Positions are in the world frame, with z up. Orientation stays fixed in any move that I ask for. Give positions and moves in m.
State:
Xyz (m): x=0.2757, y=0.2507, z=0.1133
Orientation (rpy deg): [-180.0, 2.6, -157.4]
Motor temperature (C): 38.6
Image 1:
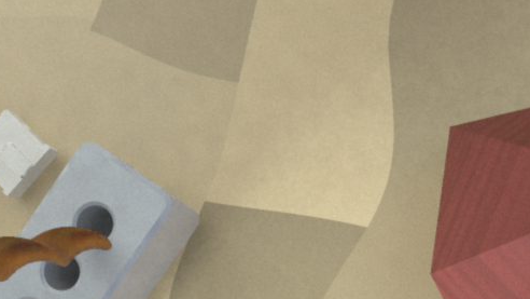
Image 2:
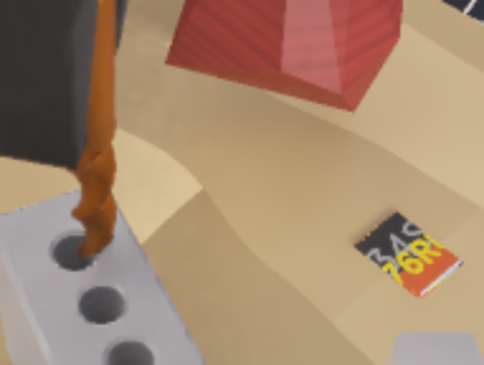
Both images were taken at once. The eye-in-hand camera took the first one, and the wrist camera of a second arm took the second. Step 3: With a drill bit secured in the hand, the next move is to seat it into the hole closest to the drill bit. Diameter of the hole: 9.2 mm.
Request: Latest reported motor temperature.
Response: 38.6 C
